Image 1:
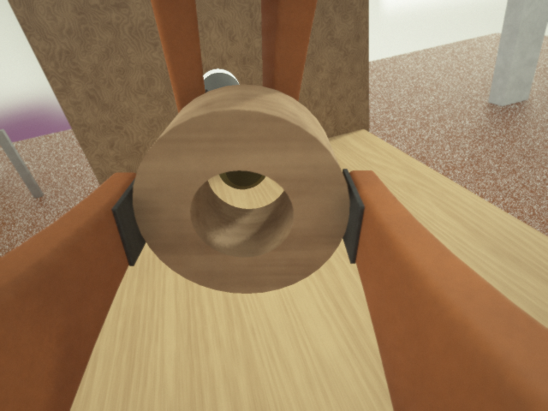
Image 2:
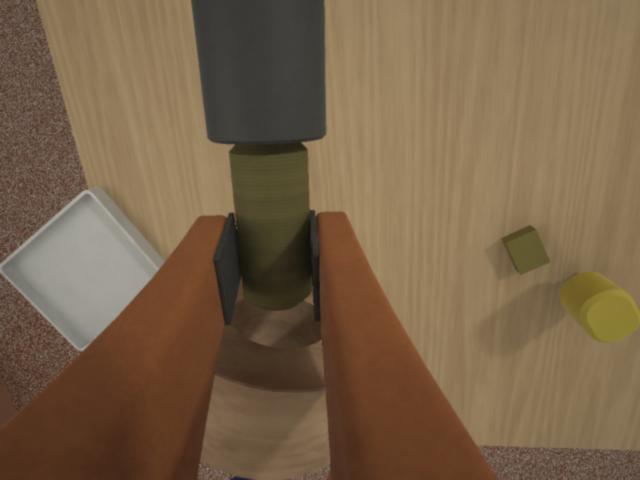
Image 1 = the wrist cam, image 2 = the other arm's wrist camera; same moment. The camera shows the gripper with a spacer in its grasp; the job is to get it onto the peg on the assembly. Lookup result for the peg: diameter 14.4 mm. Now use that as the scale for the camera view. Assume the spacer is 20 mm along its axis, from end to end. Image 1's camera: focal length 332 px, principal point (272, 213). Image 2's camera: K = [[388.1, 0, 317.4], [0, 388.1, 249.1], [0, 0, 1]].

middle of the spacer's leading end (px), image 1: (247, 173)
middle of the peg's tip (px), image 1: (244, 169)
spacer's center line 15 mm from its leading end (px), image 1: (244, 203)
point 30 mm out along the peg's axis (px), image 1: (265, 232)
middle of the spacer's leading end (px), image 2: (280, 318)
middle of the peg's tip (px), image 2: (278, 298)
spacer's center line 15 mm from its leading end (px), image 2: (271, 374)
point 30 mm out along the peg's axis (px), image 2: (285, 410)
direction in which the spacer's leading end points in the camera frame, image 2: [0.17, -0.92, -0.35]
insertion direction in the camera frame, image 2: [-0.02, -0.93, -0.36]
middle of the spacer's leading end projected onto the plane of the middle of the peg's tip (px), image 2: (279, 299)
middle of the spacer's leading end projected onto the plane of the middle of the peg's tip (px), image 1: (245, 167)

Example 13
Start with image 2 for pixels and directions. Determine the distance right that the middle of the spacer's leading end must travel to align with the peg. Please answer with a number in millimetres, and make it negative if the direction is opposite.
-0.2

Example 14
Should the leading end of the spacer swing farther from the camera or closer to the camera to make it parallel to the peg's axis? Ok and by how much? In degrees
1° farther

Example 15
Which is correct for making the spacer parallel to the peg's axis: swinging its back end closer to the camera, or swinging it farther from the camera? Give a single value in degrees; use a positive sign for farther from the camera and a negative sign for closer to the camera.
-1

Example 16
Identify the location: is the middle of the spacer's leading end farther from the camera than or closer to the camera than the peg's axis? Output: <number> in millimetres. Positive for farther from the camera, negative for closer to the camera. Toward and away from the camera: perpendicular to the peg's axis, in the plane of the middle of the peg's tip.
-0.6
